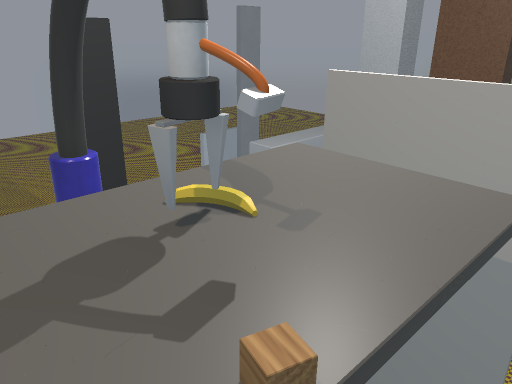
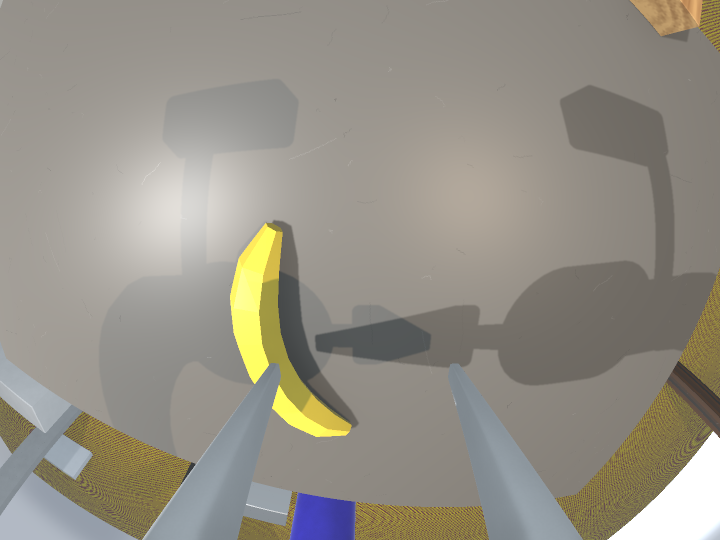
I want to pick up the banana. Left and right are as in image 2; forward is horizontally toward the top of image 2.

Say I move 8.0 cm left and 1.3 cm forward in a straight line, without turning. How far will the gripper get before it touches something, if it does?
All the way
